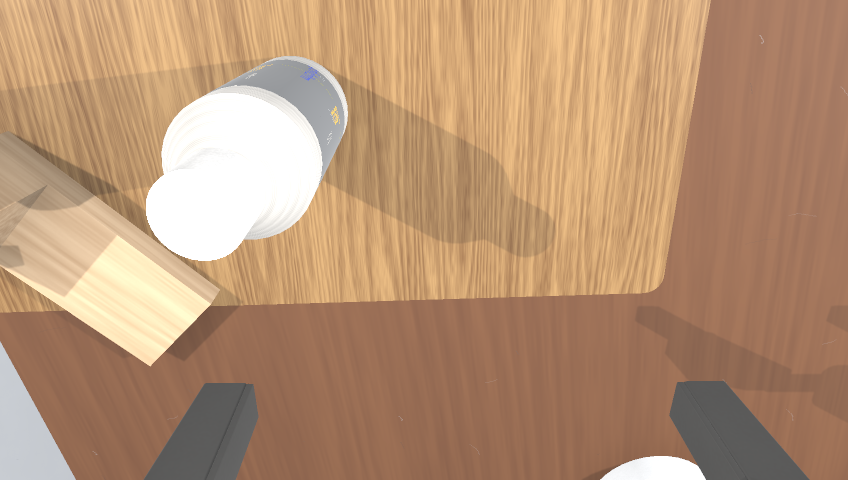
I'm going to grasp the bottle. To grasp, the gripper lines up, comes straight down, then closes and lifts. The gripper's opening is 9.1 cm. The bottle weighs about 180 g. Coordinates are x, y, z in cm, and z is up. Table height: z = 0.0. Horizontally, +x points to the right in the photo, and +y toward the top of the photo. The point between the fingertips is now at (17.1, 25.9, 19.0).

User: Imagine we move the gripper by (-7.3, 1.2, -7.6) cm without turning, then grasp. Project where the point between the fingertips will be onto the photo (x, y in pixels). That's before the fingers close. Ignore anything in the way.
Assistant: (228, 217)

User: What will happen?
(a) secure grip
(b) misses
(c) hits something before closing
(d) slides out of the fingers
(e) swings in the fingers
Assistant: d

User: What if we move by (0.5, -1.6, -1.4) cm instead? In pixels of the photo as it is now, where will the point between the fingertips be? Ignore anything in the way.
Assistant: (479, 409)

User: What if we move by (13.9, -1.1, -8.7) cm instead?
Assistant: (822, 261)

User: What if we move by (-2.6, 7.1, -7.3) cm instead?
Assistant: (361, 28)

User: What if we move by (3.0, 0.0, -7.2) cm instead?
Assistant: (539, 253)

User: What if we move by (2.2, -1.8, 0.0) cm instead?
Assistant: (555, 460)

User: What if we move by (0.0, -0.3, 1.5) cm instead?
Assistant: (470, 461)
